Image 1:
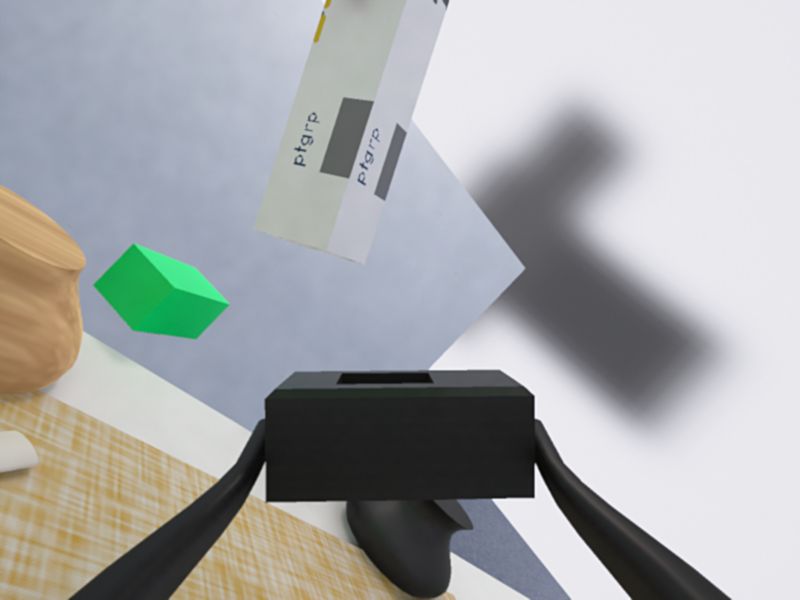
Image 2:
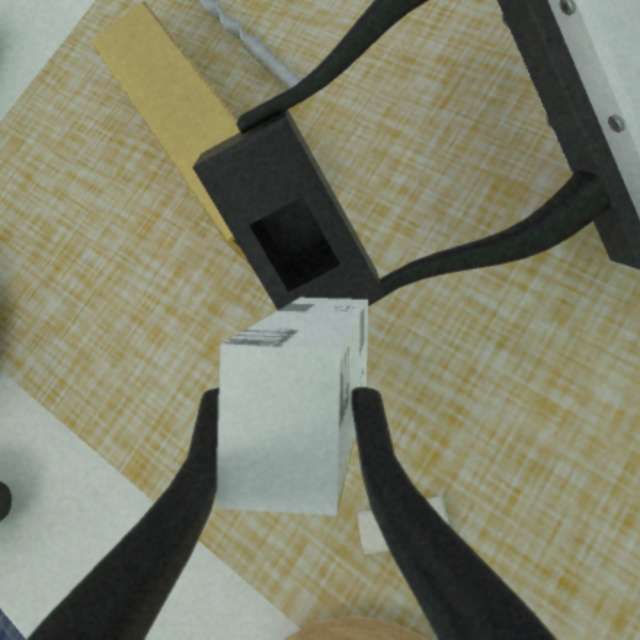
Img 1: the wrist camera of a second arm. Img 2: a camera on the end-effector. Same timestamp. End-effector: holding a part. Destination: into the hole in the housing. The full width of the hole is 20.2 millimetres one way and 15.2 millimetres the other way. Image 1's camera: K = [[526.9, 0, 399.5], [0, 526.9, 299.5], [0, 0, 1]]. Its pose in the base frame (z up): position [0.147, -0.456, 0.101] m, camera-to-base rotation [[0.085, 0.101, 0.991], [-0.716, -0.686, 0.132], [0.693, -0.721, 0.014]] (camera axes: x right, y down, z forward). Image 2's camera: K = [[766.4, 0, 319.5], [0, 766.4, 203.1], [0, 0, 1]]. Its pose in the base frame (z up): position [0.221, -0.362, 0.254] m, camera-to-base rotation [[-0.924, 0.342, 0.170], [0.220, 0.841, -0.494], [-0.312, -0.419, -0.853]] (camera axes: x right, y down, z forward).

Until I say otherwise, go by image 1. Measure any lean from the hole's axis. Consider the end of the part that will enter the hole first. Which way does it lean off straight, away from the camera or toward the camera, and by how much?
Away from the camera, 2.0°
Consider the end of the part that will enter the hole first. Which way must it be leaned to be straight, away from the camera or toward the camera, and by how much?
Toward the camera, 2.0°
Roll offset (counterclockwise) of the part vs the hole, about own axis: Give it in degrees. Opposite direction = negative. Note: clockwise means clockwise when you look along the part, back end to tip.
-29.1
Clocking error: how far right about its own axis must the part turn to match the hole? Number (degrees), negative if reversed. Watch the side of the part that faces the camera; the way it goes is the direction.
29.1
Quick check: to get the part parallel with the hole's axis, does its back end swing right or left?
Left
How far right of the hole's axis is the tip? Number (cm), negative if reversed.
-1.61
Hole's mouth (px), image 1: (385, 378)
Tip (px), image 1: (309, 246)
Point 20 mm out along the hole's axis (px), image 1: (384, 286)
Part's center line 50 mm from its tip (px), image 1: (380, 26)
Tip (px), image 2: (333, 344)
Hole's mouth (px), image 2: (295, 245)
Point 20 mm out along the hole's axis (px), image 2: (295, 271)
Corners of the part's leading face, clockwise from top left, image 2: (300, 297), (368, 299), (366, 392), (298, 389)
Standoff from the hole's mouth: 2.88 cm
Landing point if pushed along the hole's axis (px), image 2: (327, 297)
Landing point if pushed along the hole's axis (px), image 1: (311, 379)
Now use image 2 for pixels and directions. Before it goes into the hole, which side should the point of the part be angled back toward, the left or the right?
It should be angled back toward the left.
